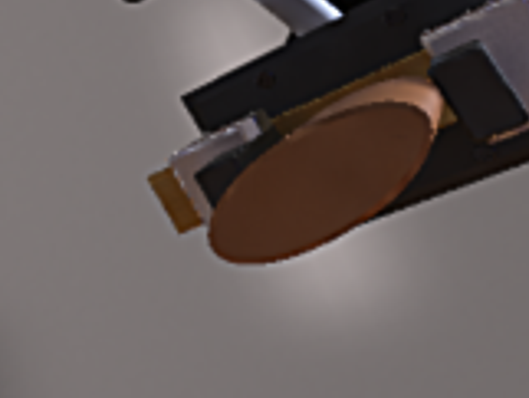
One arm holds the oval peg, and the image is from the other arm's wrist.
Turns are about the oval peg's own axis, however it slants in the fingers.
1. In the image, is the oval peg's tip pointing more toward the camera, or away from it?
Toward
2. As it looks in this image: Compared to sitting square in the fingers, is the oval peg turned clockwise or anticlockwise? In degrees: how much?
12.2° anticlockwise
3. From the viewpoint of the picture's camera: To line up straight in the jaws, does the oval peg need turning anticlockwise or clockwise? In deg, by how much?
12.2° clockwise
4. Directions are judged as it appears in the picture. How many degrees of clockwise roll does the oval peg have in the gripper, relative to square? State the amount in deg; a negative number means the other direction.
-12.2
